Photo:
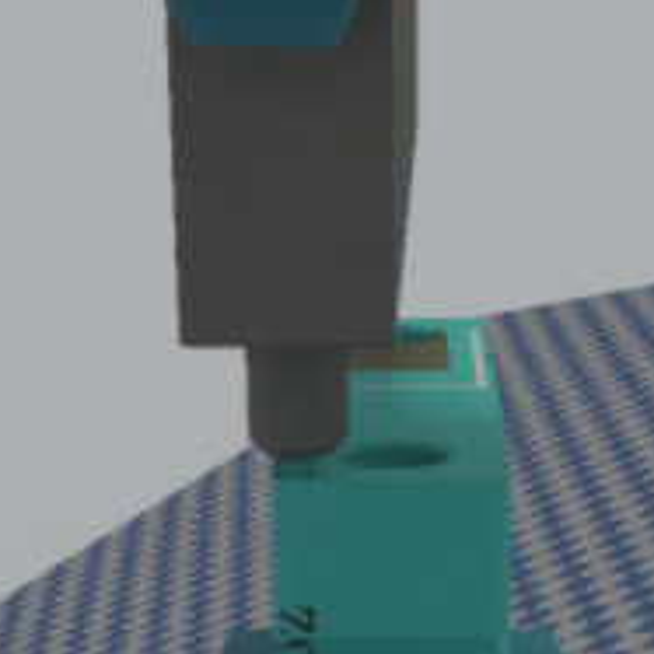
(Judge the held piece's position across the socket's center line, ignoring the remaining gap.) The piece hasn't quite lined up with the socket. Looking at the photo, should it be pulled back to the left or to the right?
It should be pulled back to the right.
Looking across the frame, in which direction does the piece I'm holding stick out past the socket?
To the left.
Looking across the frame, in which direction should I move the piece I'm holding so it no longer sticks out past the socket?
To the right.
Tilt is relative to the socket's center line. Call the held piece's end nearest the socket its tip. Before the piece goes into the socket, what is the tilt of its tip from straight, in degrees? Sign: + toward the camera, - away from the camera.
-7.2°
